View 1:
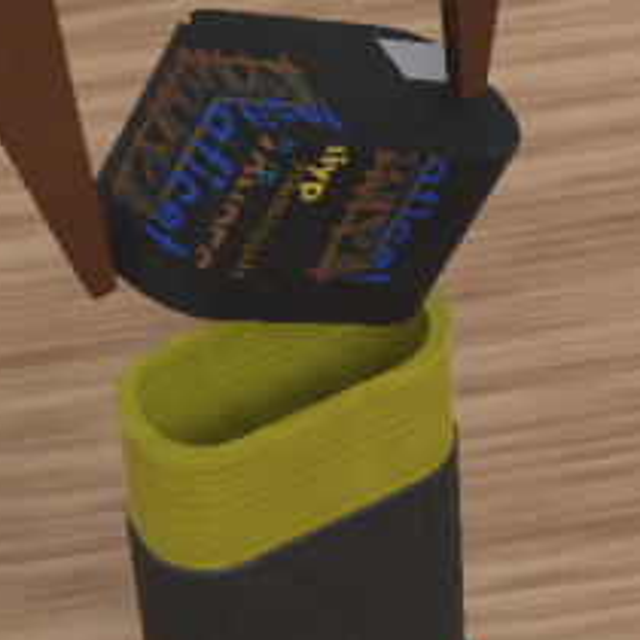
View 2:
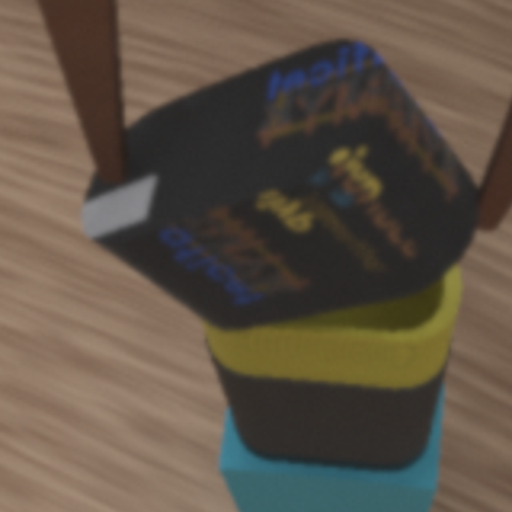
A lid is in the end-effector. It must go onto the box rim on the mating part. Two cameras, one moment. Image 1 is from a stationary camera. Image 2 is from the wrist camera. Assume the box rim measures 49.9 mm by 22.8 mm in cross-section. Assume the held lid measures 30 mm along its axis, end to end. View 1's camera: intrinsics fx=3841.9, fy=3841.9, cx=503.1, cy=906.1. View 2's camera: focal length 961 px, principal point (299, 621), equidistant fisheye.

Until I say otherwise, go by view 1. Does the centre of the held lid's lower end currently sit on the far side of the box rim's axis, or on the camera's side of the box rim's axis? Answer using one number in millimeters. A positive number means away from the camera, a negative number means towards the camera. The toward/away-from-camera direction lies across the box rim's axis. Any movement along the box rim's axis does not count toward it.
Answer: 2
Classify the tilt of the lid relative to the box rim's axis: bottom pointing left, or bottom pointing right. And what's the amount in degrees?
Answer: 30 degrees left
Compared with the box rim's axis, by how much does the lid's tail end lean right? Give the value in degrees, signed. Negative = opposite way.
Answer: 30
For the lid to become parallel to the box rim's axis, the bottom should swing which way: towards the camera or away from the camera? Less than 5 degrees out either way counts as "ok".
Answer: Away
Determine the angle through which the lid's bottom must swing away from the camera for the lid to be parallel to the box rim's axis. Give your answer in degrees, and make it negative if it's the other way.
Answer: 11
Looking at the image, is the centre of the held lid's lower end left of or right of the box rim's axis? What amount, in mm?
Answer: 3 mm left
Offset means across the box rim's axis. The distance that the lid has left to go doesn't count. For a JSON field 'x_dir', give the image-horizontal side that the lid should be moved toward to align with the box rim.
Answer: right
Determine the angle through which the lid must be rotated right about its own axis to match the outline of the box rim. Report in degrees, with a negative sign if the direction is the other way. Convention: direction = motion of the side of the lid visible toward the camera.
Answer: 0
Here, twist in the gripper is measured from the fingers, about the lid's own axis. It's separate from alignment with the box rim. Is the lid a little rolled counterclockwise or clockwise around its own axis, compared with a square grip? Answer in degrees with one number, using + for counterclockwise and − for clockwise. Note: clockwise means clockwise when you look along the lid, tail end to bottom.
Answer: -2
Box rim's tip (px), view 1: (283, 357)
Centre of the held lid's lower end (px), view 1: (254, 256)
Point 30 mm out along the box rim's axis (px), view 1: (269, 202)
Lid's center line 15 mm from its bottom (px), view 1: (303, 171)
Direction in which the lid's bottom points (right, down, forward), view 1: [-0.47, 0.66, 0.58]
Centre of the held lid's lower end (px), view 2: (328, 245)
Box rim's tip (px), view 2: (324, 276)
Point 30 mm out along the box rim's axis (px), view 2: (319, 188)
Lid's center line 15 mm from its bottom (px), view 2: (276, 195)
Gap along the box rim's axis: 18 mm
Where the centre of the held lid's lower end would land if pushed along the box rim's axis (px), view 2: (331, 293)
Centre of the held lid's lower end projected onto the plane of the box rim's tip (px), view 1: (262, 346)
